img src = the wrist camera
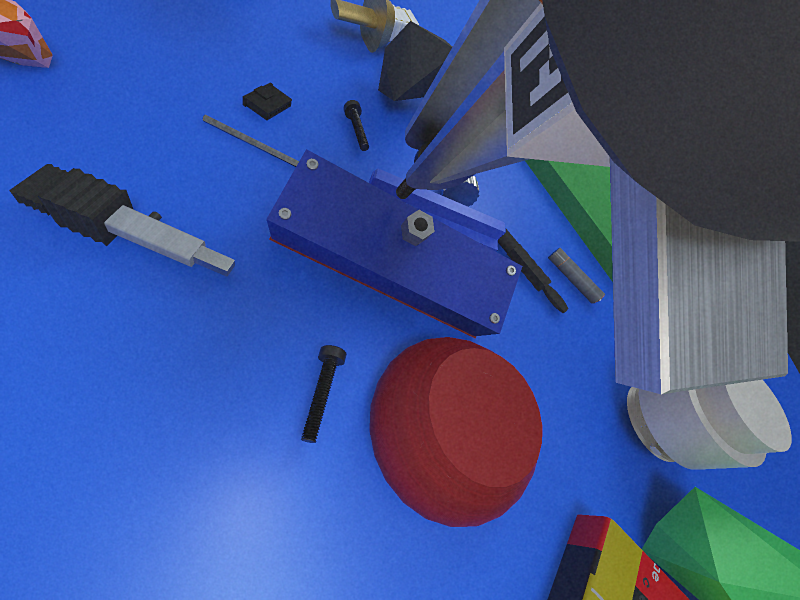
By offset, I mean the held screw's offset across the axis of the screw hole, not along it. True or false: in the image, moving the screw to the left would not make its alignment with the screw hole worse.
False
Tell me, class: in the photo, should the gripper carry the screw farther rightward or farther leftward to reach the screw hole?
It should carry it farther rightward.
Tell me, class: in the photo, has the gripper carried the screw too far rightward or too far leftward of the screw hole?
It has carried it too far leftward.
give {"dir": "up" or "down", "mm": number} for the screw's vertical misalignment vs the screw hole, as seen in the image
{"dir": "up", "mm": 12.5}
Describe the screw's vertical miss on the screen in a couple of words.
Too far up
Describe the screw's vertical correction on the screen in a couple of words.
Move it down
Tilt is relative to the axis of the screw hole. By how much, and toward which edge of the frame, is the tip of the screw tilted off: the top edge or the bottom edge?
8° toward the top edge
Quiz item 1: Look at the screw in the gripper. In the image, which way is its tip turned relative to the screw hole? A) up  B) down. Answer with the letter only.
A
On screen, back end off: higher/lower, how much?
Lower, 8°
